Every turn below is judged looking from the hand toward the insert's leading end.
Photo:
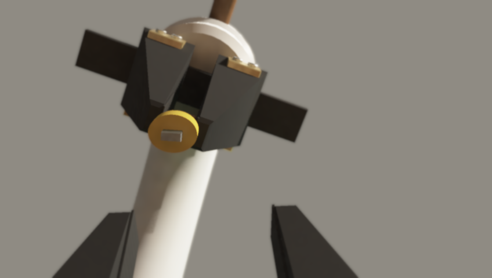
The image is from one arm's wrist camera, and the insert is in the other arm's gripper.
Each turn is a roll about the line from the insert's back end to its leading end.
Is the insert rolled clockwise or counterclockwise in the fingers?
clockwise
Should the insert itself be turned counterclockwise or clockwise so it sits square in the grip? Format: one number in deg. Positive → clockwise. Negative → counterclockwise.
-15
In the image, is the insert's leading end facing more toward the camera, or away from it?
toward
